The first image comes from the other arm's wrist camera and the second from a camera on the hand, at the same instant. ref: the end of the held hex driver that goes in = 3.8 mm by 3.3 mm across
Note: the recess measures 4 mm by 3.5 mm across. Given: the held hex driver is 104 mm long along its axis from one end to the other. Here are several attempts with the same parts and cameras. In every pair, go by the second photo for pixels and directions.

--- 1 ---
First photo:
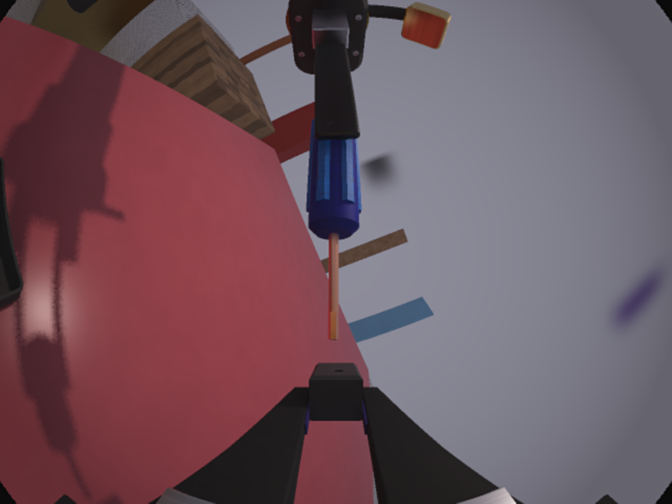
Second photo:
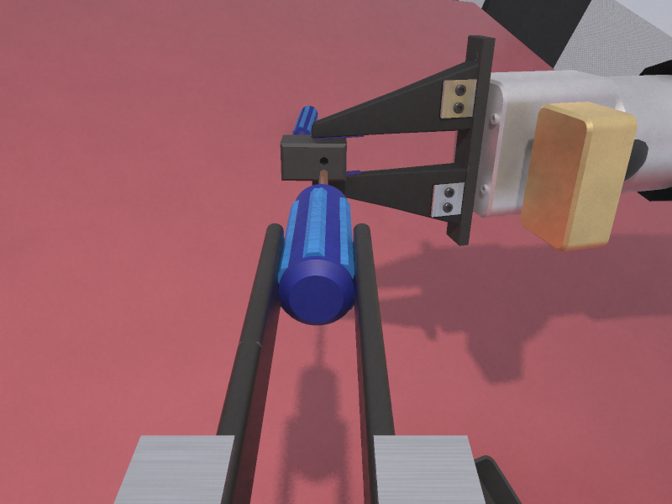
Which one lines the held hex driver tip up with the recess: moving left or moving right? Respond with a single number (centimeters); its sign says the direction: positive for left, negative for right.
0.02
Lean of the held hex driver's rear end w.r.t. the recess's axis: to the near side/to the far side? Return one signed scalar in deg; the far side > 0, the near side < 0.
0
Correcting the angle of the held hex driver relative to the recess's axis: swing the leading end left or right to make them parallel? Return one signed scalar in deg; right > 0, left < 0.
0

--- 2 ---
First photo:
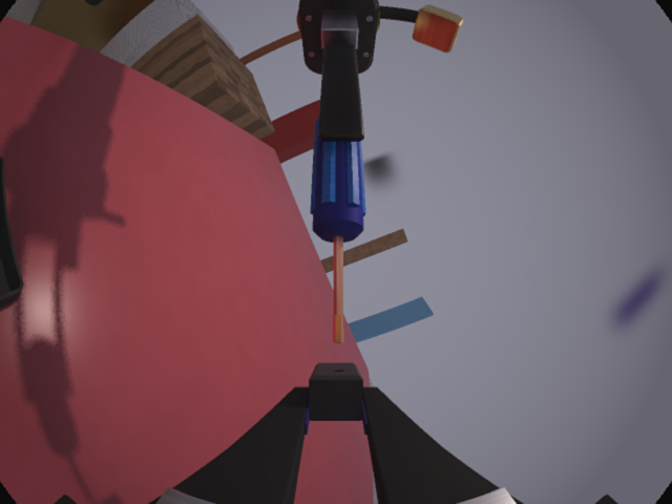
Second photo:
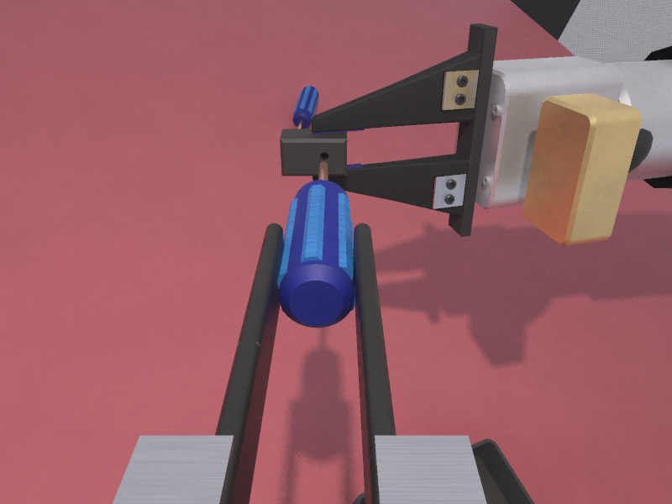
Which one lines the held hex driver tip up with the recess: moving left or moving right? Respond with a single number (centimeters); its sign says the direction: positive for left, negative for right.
0.00
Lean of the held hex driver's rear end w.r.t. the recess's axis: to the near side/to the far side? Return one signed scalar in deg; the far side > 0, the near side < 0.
0
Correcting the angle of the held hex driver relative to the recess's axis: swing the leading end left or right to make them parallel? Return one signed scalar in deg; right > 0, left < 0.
0

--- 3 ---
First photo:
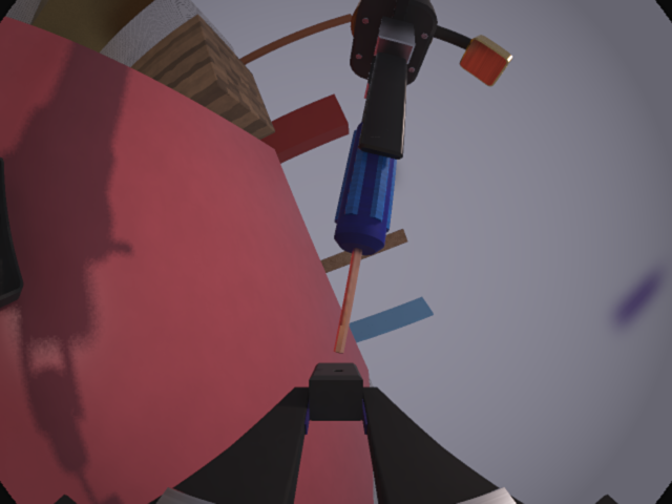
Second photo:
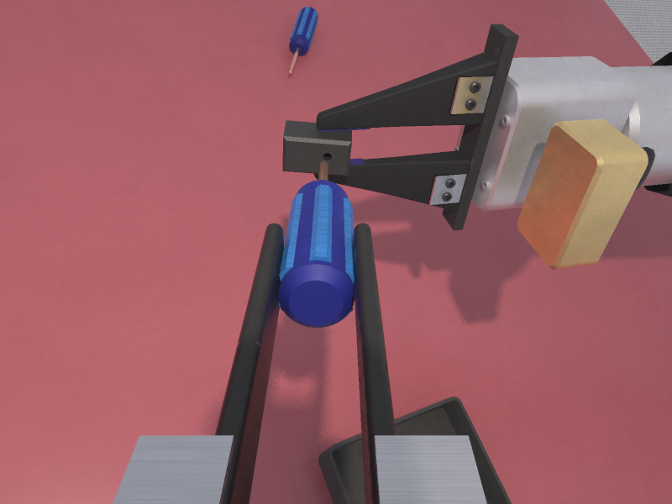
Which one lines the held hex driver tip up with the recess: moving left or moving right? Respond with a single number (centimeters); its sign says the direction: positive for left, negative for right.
-0.13
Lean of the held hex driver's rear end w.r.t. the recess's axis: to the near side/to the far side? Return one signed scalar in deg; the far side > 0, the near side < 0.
-11
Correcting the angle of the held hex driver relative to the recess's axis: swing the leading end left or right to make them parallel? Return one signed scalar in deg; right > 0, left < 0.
0

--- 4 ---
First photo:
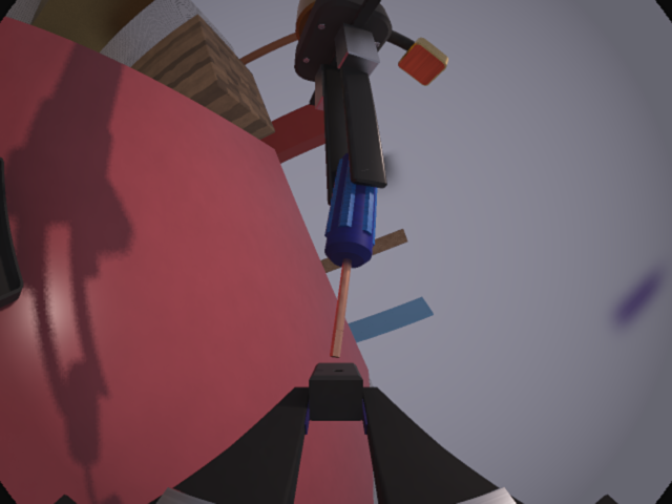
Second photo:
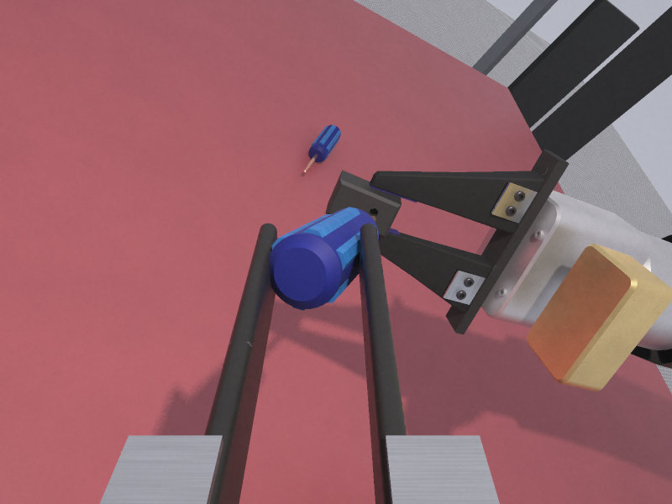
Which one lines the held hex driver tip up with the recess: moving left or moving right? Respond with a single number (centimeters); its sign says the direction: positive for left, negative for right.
-0.05
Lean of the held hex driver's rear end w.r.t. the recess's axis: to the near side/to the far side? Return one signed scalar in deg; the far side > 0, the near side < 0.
-13
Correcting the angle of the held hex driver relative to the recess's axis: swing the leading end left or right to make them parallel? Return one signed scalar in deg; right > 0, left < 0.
-10
